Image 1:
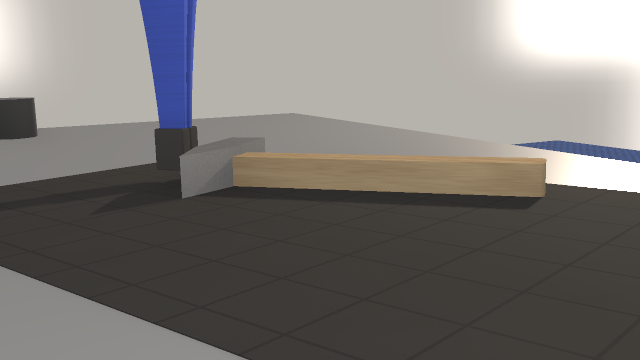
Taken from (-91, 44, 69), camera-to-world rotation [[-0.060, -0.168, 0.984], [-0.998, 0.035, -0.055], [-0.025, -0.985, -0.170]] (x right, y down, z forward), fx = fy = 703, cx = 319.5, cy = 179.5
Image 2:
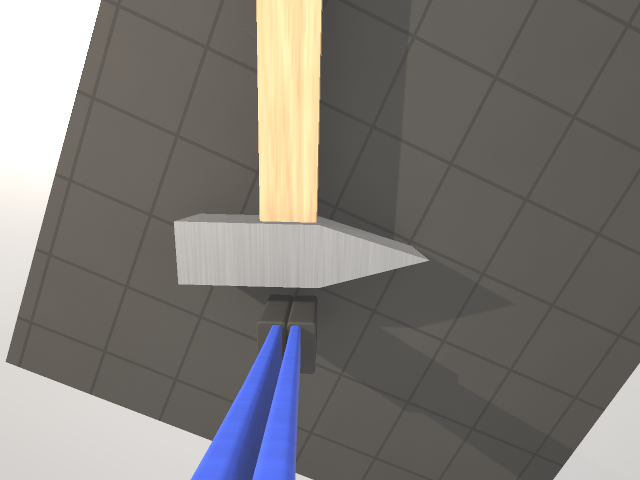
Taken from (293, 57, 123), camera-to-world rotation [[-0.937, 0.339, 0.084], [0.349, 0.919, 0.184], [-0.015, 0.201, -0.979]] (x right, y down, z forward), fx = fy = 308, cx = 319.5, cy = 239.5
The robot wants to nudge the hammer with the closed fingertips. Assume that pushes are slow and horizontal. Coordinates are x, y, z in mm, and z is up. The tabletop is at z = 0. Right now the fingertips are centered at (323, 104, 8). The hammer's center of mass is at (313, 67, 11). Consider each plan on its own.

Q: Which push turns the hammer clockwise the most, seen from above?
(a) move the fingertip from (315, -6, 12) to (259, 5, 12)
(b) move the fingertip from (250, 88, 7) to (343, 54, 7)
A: (a)

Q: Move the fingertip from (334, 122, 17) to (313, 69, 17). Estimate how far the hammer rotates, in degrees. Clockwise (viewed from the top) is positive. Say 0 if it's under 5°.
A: 0

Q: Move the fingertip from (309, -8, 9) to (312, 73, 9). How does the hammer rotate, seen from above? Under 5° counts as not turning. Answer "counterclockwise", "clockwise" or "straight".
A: clockwise

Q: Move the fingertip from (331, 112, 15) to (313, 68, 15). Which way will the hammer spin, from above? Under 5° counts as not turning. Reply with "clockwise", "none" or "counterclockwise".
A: none

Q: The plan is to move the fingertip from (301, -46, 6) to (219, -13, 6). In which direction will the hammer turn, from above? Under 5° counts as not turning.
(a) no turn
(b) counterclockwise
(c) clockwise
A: c

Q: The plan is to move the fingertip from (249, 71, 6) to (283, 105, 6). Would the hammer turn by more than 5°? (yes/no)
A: yes

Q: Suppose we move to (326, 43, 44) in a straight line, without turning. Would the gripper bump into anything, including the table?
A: Yes

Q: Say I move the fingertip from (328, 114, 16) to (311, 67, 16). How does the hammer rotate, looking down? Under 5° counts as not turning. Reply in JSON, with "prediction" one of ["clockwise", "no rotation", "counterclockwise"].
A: {"prediction": "no rotation"}

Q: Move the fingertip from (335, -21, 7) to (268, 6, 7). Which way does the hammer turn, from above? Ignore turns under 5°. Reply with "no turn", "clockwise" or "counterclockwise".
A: clockwise

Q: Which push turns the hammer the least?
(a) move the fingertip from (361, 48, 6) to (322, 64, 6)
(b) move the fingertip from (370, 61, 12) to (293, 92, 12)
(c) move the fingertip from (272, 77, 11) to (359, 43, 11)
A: (a)
